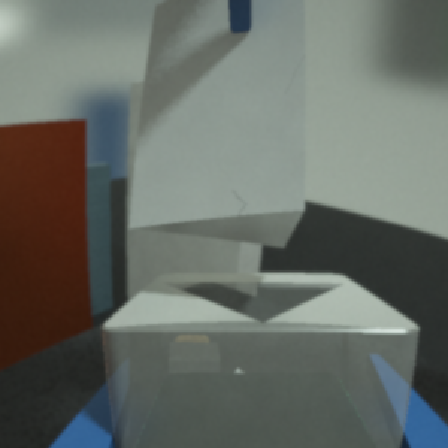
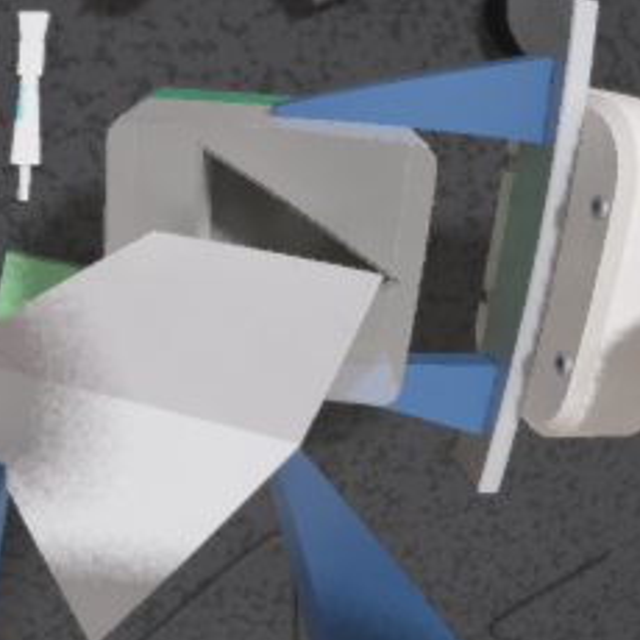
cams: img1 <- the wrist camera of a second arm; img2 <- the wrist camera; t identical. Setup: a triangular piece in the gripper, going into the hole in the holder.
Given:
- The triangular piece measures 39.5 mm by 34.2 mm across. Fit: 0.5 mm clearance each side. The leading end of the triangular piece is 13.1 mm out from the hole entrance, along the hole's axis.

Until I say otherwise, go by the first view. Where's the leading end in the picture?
(236, 230)
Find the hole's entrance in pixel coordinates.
(256, 292)
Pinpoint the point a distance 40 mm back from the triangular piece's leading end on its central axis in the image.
(244, 66)
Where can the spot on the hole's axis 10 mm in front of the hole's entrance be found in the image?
(257, 245)
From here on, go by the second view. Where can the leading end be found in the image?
(257, 316)
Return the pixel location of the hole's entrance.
(262, 267)
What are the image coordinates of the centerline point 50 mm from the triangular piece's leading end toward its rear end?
(139, 448)
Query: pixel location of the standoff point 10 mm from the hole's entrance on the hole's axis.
(260, 286)
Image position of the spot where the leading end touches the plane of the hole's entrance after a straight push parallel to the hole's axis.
(259, 289)
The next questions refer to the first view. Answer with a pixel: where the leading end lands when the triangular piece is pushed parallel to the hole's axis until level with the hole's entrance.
(236, 291)
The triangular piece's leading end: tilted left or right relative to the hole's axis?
Left
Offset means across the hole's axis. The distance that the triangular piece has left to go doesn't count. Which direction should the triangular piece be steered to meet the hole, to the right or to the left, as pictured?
It should be steered to the right.
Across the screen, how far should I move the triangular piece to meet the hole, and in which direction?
4.2 mm to the right
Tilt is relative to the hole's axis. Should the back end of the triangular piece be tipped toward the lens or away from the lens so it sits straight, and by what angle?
Toward the lens, 14.0°
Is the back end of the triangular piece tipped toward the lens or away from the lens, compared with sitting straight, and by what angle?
Away from the lens, 14.0°
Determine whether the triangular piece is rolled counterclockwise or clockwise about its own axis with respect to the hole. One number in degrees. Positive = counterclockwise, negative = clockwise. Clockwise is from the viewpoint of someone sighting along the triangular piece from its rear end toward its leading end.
28.7
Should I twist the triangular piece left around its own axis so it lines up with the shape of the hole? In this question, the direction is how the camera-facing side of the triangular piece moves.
Yes
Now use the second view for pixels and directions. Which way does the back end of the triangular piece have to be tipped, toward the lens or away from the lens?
Away from the lens
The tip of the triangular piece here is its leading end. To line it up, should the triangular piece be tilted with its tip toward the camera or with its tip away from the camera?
Tilt it 2.6° with its tip toward the camera.
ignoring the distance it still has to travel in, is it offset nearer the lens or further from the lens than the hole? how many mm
further from the lens, 4.2 mm
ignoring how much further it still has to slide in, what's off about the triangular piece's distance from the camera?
it's too far
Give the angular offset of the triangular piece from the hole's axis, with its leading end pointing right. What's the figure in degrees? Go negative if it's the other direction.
13.9
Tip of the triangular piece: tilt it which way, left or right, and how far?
13.9° to the left
